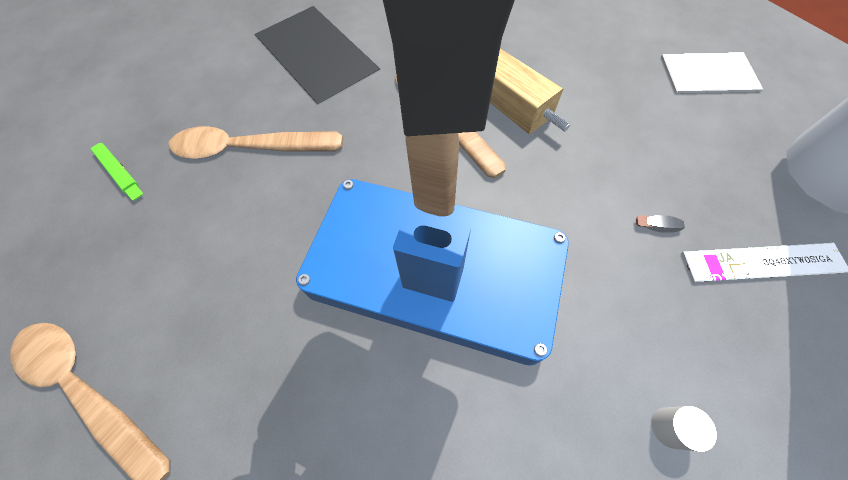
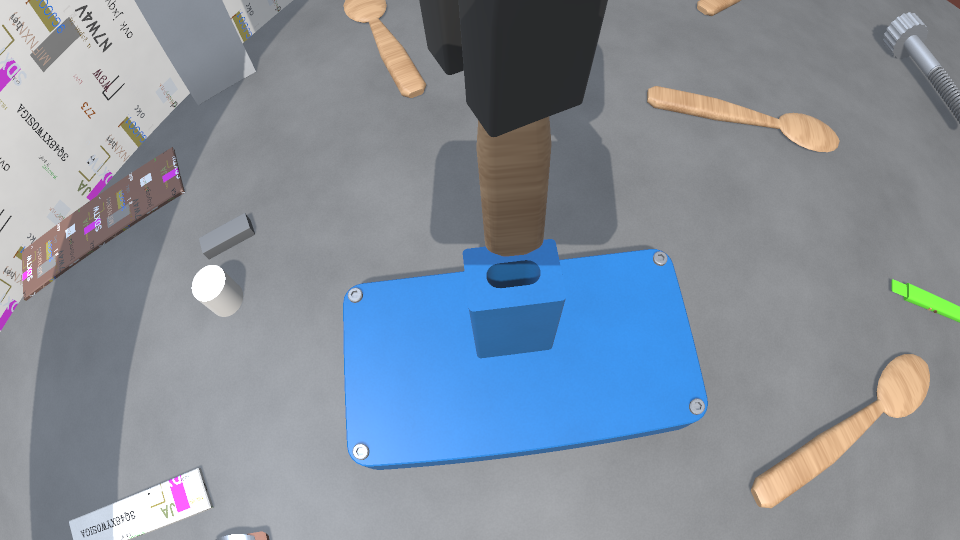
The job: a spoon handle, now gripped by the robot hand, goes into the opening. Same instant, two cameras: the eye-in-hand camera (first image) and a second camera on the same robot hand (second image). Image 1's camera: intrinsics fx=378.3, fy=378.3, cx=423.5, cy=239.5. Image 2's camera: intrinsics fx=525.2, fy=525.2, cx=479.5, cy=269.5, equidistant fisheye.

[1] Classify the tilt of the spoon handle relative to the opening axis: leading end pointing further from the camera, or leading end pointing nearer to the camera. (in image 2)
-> Nearer
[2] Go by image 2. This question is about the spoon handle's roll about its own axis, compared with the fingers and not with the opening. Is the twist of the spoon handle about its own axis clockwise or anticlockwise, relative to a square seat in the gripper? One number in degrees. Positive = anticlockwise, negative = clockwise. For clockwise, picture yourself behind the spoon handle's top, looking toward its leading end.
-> -21
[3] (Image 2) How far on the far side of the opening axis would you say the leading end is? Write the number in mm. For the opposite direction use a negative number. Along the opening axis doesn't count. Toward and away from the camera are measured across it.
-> -1.7
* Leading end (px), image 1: (434, 209)
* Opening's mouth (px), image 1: (432, 236)
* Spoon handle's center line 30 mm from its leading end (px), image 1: (432, 163)
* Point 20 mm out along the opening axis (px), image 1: (432, 212)
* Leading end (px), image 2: (514, 248)
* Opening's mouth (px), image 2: (513, 274)
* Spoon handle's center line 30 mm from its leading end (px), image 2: (514, 174)
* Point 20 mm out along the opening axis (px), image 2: (514, 240)
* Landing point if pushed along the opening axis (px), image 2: (513, 279)
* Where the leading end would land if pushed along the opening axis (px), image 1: (434, 233)
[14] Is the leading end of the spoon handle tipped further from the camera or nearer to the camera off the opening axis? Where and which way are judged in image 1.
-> Further
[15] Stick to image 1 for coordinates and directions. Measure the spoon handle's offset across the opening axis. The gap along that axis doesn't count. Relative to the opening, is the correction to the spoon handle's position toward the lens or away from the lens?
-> Toward the lens
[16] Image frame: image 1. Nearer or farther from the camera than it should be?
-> farther
